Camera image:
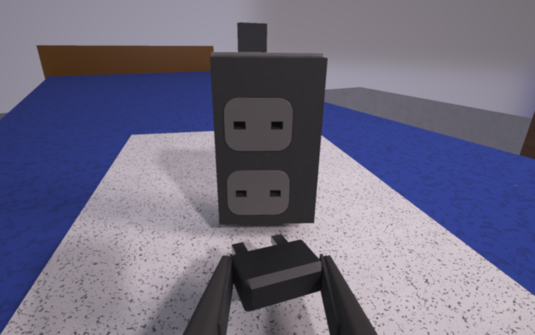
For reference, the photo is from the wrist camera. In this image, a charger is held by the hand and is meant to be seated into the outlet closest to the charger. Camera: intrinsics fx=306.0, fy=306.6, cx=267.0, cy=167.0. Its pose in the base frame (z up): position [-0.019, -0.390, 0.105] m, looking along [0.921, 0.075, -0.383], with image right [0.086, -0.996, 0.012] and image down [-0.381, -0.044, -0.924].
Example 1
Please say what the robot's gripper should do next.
Tilt the charger's back end 18° to the left and 4° away from the viewer, pivoting on its leading end. Move the charger 2 mm to the right and 9 mm toward the viewer. Then slide it straight in.
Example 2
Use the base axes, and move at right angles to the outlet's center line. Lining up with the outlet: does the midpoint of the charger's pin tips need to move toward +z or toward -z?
+z
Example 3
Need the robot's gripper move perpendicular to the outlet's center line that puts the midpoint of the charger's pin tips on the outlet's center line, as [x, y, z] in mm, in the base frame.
[0.2, -1.4, 9.1]
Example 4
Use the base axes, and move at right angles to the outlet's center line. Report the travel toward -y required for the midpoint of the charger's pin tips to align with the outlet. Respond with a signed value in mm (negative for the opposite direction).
1
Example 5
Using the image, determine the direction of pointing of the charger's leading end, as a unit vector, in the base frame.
[0.90, 0.43, -0.07]
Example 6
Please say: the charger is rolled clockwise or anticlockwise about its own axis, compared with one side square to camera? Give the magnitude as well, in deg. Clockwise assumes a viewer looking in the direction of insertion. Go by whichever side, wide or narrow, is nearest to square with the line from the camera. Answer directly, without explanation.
26° clockwise
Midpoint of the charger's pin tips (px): (256, 241)
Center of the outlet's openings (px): (258, 193)
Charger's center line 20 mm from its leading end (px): (270, 263)
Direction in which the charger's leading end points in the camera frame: [-0.35, -0.30, 0.89]
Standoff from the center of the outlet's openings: 38 mm
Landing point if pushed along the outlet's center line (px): (256, 206)
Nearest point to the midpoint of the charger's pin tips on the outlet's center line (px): (259, 227)
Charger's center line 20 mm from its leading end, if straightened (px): (257, 267)
